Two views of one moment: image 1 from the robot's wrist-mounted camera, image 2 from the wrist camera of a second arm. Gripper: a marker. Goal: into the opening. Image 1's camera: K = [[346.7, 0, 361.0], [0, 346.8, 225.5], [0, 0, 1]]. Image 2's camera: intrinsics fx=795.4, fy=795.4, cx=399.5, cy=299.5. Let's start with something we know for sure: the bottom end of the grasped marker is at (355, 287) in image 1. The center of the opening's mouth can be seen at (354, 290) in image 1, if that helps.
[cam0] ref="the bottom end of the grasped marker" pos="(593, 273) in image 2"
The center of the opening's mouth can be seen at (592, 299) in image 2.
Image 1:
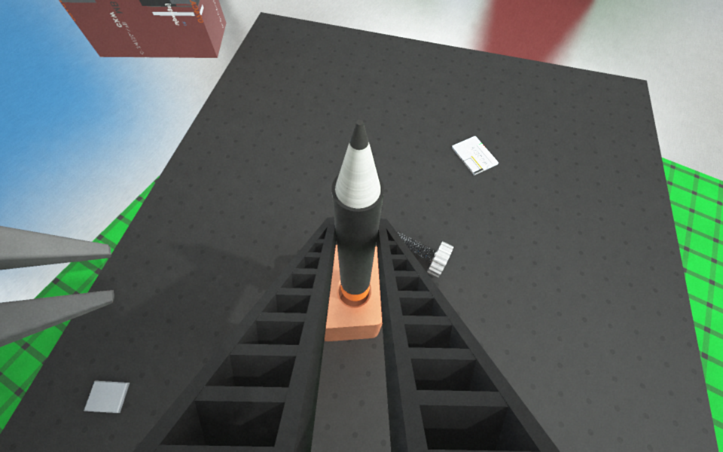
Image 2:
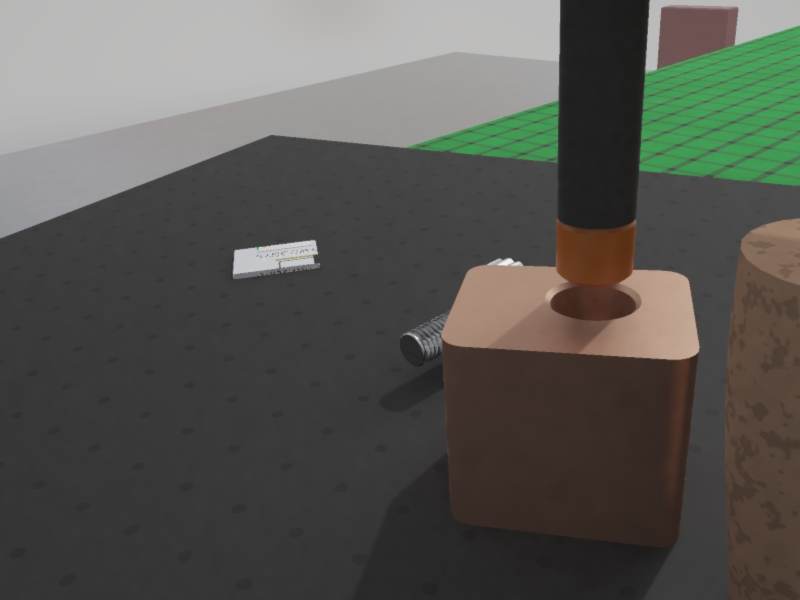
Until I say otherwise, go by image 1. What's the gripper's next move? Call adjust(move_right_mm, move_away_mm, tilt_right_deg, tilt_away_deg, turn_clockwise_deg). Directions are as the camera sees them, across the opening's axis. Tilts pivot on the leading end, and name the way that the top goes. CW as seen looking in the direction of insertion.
adjust(-0.6, -0.1, 0, 0, 0)
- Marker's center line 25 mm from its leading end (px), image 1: (355, 271)
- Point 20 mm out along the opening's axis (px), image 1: (354, 279)
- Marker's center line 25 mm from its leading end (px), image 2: (598, 152)
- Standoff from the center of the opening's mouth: 5.6 mm
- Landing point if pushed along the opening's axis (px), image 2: (592, 297)
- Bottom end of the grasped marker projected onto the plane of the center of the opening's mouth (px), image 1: (355, 290)
